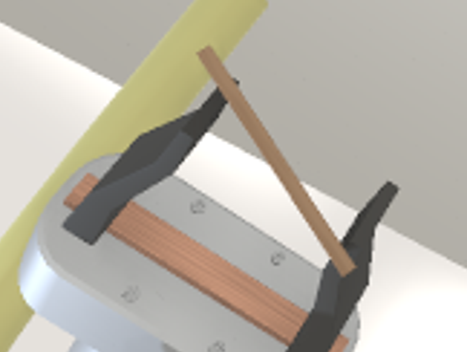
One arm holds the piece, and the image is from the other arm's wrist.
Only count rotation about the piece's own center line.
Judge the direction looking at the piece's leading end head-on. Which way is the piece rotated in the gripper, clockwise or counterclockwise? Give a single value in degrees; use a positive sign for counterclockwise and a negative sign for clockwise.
-21

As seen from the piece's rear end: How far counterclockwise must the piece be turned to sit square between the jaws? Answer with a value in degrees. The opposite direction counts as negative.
-21
